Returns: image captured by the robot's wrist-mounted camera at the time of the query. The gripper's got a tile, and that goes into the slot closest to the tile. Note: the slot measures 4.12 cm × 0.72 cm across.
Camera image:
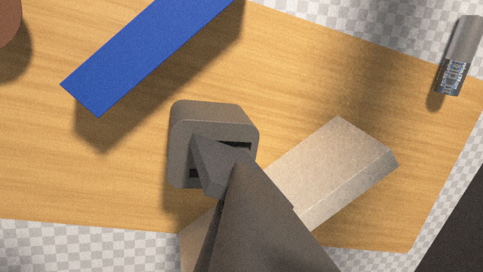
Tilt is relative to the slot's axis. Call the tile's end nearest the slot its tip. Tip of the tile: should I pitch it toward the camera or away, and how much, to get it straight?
Toward, 7°
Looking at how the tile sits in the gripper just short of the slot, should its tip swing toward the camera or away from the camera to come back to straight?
Its tip should swing 7° toward the camera.
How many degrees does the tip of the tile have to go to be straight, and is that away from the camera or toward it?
7°, toward the camera
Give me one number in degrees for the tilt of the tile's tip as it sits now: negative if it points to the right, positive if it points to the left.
+4°
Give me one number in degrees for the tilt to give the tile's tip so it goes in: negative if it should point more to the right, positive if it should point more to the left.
-4°
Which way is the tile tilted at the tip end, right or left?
Left
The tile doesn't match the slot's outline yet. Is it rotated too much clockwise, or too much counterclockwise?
It's rotated too much clockwise.
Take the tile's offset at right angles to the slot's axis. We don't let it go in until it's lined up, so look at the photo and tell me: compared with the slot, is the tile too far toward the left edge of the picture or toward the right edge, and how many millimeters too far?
Toward the left edge, 2.6 mm
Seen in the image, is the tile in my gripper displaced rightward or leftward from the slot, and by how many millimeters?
Leftward, 2.6 mm
